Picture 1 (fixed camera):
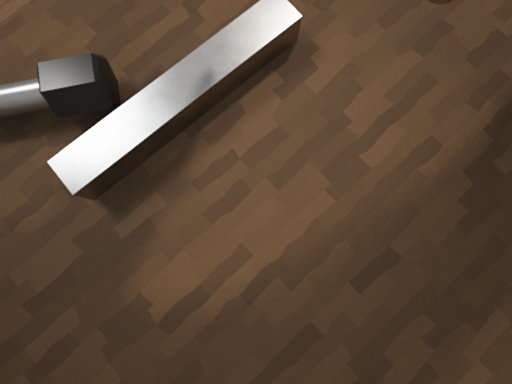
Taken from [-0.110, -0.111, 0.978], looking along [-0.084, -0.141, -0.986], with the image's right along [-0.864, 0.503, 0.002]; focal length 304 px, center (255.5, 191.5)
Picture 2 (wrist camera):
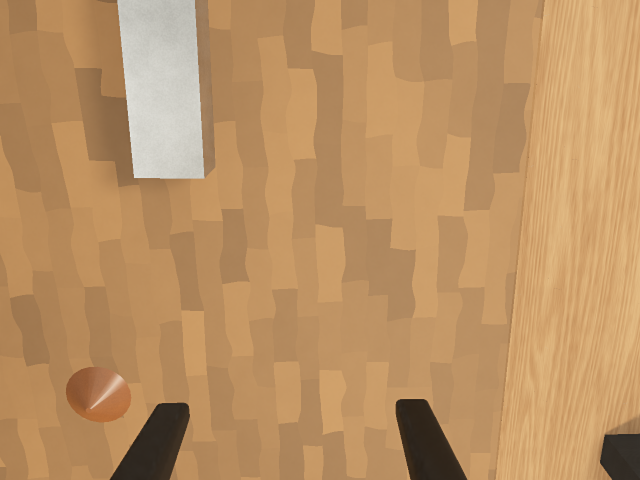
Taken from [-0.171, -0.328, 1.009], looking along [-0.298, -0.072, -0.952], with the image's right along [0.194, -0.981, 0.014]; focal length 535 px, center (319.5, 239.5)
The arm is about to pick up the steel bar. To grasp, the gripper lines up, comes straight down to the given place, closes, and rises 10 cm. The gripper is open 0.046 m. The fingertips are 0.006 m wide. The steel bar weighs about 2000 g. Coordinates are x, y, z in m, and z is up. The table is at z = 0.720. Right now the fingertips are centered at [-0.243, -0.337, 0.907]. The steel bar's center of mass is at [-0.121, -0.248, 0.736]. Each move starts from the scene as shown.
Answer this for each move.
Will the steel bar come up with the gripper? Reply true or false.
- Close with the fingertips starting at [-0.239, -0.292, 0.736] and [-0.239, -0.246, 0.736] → false
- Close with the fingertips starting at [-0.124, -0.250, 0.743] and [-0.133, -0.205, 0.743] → false
